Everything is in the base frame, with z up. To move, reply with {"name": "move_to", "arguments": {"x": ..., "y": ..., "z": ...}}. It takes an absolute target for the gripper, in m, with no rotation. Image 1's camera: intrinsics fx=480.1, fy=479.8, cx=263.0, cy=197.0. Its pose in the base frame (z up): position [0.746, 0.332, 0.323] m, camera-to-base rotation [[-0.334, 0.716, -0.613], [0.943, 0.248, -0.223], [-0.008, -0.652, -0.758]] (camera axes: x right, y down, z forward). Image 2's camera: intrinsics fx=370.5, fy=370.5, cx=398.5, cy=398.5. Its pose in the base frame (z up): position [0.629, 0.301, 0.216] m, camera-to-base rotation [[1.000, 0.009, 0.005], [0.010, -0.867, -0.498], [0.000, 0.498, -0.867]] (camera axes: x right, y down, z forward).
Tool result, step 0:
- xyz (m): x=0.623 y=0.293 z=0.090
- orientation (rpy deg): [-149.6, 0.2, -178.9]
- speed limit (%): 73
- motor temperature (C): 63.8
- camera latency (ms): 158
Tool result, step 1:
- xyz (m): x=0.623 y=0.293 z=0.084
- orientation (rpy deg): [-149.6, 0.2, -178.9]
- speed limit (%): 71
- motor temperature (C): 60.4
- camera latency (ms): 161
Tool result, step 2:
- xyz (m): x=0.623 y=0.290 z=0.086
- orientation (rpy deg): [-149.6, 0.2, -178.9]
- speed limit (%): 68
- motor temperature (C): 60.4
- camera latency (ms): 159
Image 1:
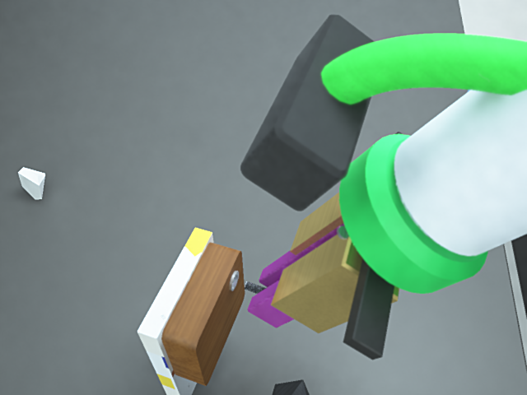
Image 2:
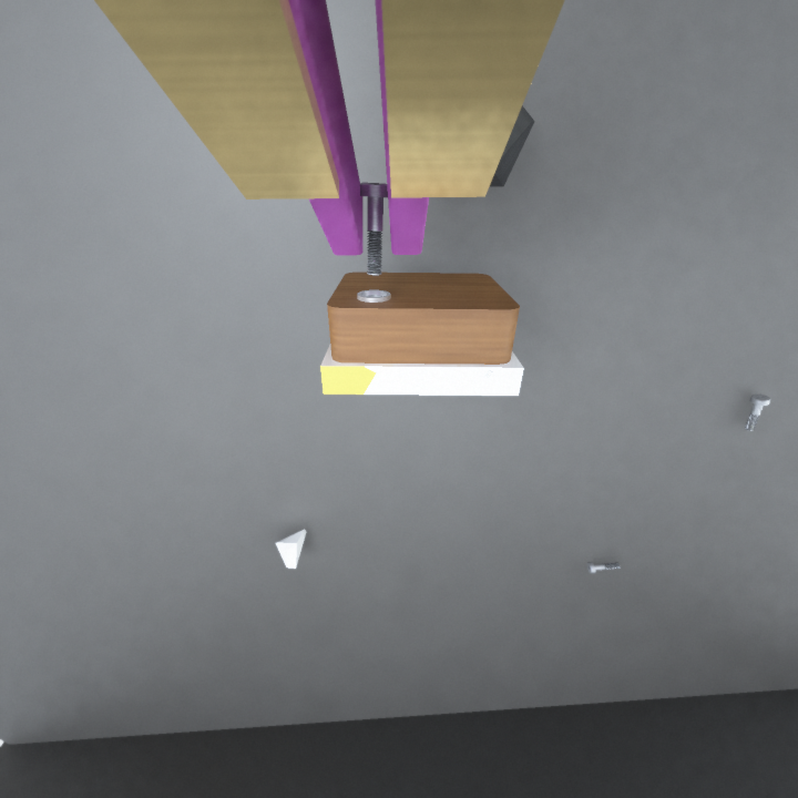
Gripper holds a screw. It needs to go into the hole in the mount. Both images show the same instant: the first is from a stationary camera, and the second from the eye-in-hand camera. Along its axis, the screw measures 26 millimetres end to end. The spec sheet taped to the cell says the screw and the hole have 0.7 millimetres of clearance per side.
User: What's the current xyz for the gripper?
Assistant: x=0.623 y=0.290 z=0.086
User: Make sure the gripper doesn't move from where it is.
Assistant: {"name": "move_to", "arguments": {"x": 0.623, "y": 0.290, "z": 0.086}}
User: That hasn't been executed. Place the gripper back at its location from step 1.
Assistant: {"name": "move_to", "arguments": {"x": 0.623, "y": 0.293, "z": 0.084}}
